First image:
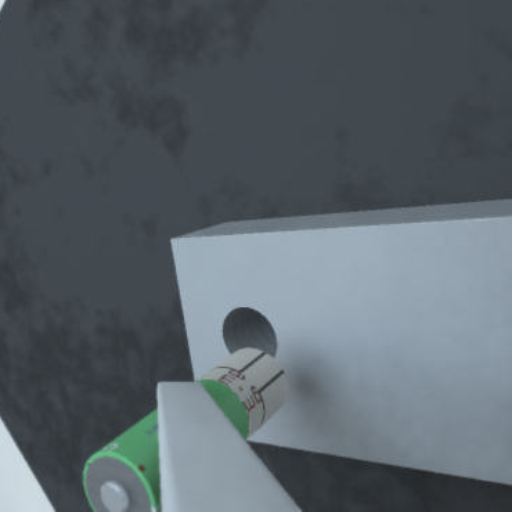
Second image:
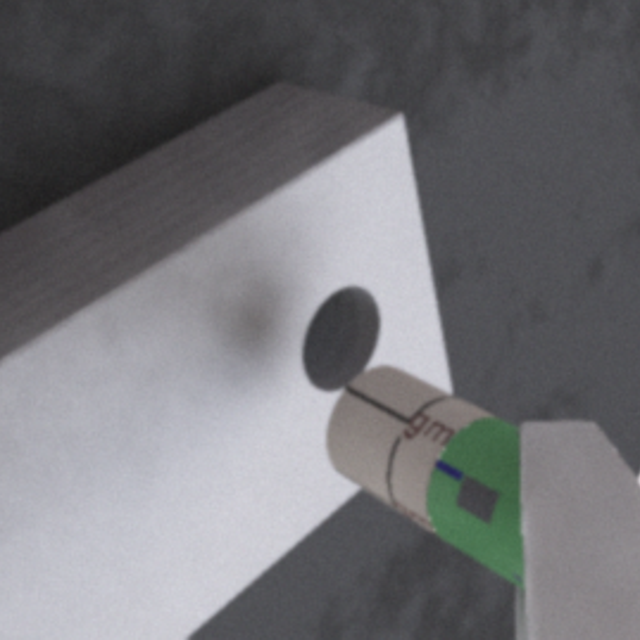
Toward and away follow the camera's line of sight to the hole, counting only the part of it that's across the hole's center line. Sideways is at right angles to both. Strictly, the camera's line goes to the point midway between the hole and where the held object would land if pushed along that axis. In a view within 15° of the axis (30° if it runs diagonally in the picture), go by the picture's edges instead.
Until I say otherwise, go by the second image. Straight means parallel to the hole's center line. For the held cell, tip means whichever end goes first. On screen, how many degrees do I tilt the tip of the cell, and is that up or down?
2°, down

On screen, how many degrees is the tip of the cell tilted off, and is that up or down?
2°, up

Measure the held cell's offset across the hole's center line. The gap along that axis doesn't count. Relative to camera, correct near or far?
Far

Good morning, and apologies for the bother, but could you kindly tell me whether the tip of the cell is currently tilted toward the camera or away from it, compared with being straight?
Away

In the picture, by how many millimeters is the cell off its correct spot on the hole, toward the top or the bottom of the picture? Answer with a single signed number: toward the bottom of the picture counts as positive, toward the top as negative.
+8.0 mm

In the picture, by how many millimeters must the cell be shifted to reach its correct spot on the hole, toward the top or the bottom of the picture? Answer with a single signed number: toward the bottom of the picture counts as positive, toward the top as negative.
-8.0 mm

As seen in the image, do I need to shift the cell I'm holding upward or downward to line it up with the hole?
upward
